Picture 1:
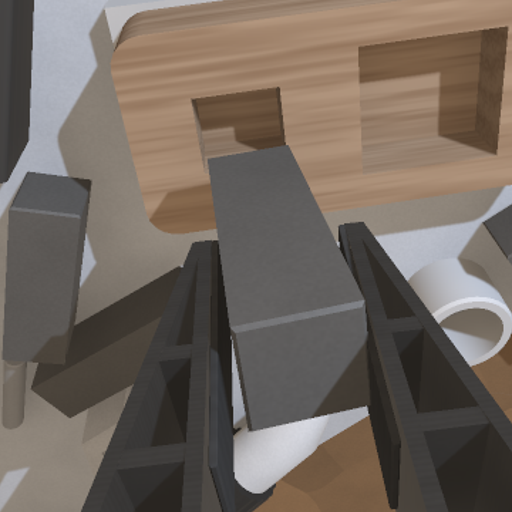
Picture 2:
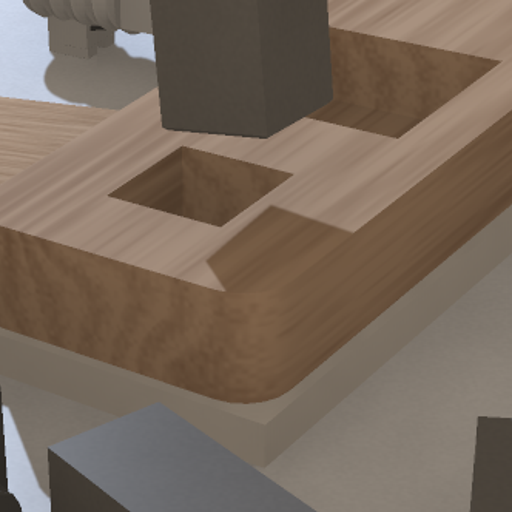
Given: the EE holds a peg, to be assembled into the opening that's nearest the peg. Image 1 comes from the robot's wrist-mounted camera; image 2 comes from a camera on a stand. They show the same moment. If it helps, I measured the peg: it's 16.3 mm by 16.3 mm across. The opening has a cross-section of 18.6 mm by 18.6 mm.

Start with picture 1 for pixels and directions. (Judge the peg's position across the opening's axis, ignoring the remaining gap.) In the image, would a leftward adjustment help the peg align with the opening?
Yes
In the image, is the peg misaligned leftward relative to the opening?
No
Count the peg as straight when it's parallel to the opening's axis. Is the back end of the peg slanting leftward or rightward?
It slants rightward.
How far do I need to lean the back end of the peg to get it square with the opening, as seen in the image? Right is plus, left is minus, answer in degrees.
-4°
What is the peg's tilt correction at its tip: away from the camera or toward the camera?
The tip needs 8° toward the camera.
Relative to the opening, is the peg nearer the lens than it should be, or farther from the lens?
Farther
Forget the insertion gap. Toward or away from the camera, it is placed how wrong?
Too far away from the camera
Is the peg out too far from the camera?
Yes
